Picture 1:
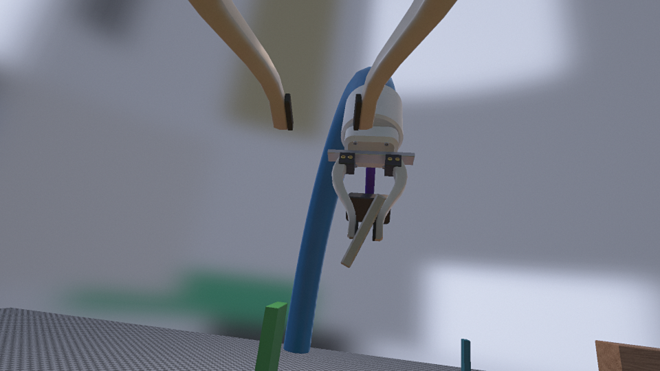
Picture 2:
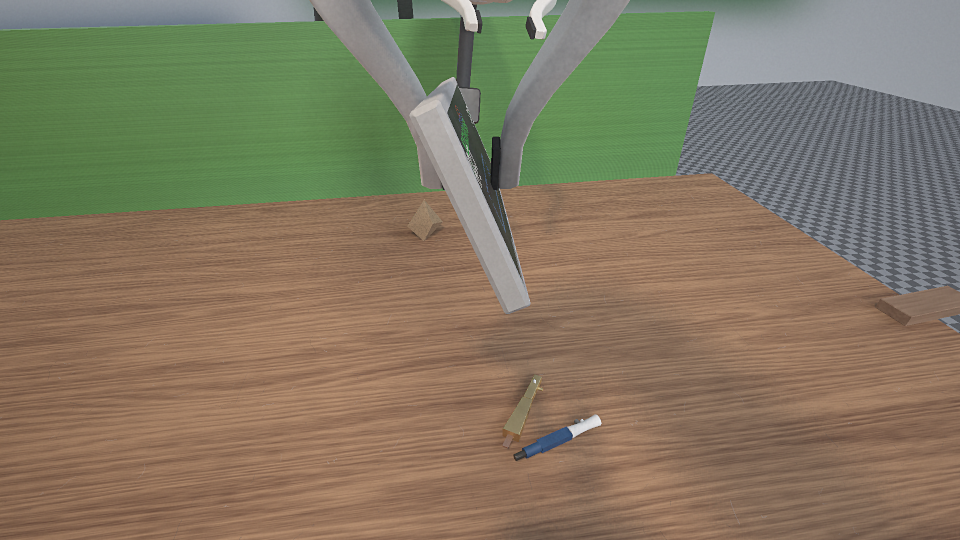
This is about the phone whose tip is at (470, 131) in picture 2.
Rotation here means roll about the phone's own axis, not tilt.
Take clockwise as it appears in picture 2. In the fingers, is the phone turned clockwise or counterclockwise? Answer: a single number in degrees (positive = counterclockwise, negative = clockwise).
24
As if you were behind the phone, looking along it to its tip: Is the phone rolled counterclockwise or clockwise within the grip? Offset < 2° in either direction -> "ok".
counterclockwise
